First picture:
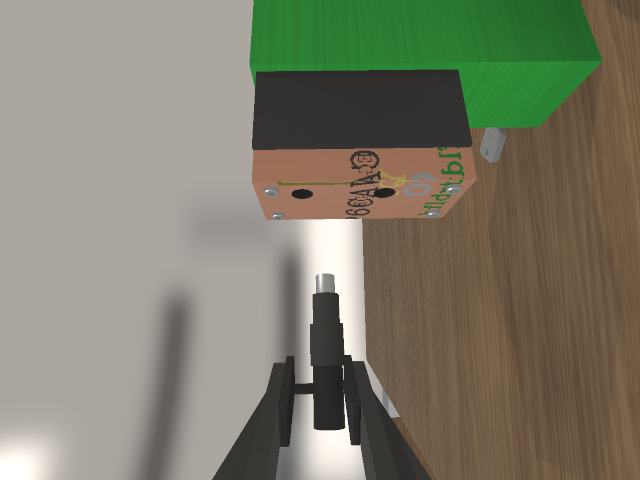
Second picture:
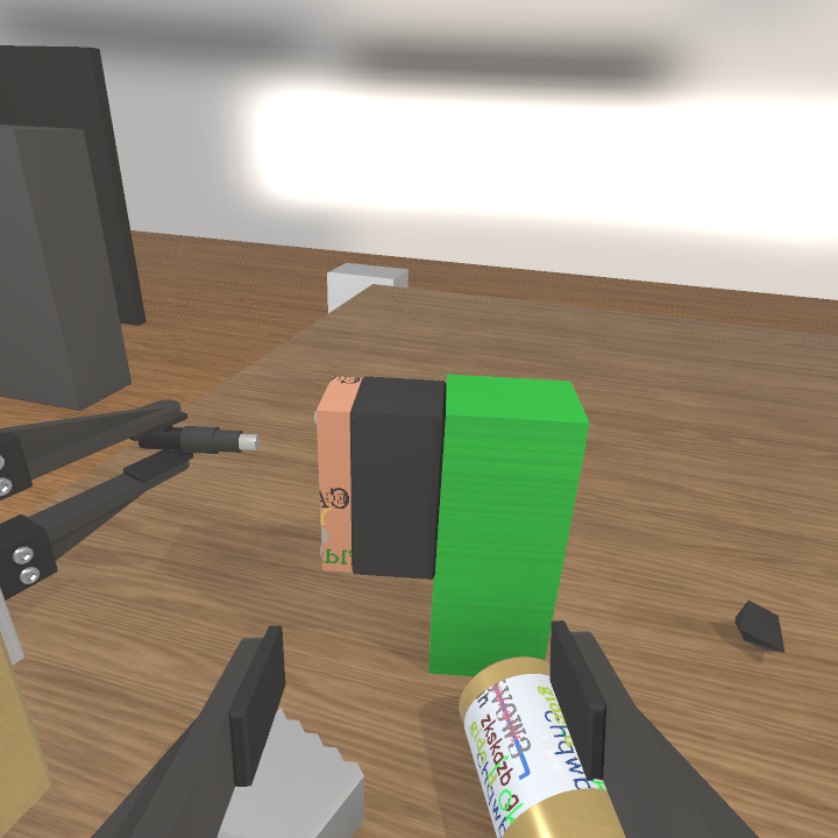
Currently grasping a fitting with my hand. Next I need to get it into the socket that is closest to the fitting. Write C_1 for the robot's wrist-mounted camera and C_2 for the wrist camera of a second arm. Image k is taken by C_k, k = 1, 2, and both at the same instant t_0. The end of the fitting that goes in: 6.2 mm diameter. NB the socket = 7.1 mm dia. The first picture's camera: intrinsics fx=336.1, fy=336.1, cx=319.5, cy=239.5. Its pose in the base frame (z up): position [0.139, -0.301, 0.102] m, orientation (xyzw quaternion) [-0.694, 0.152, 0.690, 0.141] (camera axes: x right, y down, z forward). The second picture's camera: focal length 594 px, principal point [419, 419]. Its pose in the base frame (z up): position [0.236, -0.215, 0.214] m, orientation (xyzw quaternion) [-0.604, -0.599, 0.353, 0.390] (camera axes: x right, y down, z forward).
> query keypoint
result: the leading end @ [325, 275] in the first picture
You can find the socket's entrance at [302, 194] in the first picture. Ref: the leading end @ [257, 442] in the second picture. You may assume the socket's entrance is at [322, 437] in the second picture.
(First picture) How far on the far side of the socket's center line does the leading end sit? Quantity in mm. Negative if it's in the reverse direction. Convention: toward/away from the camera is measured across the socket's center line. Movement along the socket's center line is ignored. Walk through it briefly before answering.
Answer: The first picture: leading end at [325, 275], socket at [302, 194]
The second picture: leading end at [257, 442], socket at [322, 437]
Let g be the gap along the axis, d the offset away from the first picture's camera, and s the offset to the right in the first picture
s ≈ 7.4 mm
In the first picture it looks 26.8 mm out along the axis: 0.89 g + 0.45 d - 0.02 s = 26.8
In the second picture it looks 25.0 mm out along the axis: 0.98 g - 0.16 d - 0.09 s = 25.0
Solving: g = 27.2 mm, d = 6.1 mm
So: +6.1

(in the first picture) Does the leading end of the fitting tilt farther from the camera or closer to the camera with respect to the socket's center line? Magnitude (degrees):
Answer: Farther, 1°

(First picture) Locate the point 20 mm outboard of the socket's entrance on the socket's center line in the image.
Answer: [302, 250]

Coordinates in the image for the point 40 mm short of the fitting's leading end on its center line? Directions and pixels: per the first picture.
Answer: [328, 409]

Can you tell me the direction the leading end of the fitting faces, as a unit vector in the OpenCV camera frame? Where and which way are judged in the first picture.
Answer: [-0.02, -0.94, 0.34]

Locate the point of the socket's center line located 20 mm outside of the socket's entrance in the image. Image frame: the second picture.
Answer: [269, 434]

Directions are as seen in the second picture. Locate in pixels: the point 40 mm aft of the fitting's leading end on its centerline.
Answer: [155, 437]

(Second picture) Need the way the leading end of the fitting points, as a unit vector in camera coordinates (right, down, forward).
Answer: [1.00, 0.04, -0.01]

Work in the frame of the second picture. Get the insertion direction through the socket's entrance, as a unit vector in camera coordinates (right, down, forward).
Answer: [1.00, 0.06, -0.03]

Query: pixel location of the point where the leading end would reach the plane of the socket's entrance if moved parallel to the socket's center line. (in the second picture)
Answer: [326, 446]

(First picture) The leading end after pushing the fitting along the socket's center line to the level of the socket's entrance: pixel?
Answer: [323, 201]

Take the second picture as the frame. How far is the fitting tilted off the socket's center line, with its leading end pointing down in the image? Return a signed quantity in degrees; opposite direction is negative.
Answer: -1

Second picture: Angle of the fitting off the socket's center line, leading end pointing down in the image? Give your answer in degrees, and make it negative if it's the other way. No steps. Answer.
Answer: -1
